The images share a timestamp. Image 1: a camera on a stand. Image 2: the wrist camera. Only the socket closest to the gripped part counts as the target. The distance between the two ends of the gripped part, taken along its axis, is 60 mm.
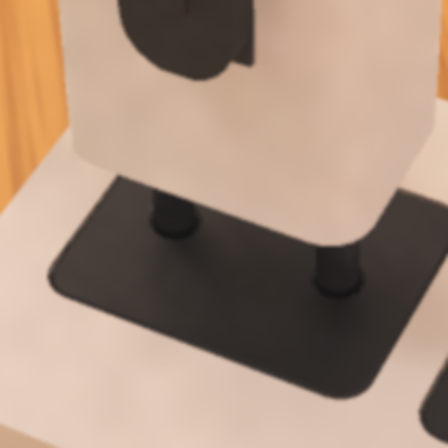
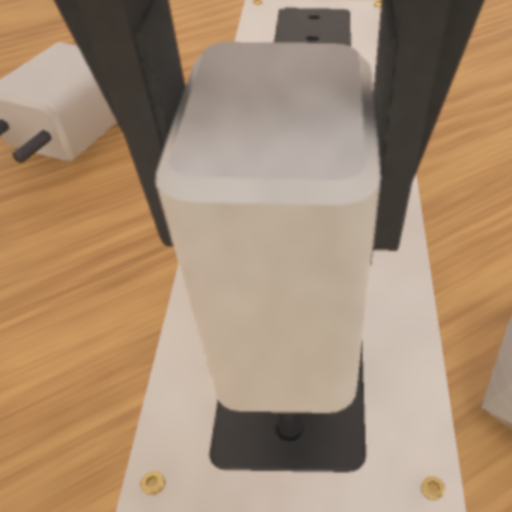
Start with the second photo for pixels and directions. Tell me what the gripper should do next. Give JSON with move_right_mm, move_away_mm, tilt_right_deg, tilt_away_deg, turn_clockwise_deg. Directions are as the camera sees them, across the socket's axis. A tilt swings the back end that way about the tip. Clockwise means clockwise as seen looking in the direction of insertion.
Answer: {"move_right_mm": -0.2, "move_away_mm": 0.1, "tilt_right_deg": 0, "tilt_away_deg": 0, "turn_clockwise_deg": 0}

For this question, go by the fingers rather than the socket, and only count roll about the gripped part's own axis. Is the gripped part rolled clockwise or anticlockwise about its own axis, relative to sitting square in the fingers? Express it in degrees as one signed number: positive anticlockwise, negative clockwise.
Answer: 0

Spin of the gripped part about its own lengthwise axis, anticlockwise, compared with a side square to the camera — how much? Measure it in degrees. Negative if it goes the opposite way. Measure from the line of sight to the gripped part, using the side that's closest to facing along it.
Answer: -6
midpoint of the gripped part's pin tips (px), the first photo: x=254, y=249
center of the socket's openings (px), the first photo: x=255, y=249
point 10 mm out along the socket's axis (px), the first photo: x=254, y=182
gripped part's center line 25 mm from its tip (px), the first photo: x=251, y=76
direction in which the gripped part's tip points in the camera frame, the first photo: [0.05, 0.73, 0.68]
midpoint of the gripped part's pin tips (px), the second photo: x=292, y=386
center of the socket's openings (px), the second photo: x=291, y=387
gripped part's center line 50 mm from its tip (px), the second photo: x=279, y=176
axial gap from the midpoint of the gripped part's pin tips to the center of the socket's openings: 0.2 mm
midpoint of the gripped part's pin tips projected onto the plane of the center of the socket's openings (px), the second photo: x=292, y=387
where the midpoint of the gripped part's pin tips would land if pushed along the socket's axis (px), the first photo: x=254, y=250
